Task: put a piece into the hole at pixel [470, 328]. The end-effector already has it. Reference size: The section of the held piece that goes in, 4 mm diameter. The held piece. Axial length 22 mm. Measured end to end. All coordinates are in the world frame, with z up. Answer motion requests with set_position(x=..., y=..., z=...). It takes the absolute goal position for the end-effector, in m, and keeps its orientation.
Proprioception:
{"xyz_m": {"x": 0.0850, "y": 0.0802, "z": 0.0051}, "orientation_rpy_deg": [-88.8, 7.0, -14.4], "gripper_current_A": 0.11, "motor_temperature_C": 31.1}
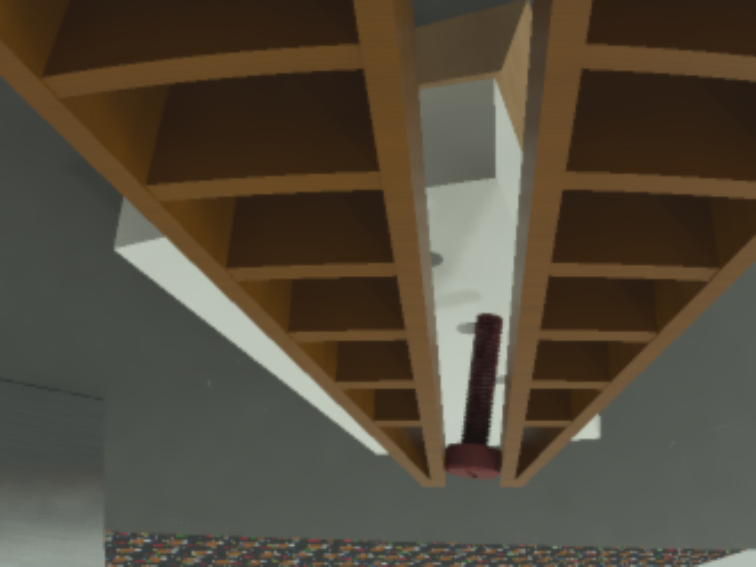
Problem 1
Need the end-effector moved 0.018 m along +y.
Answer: set_position(x=0.0850, y=0.0982, z=0.0051)
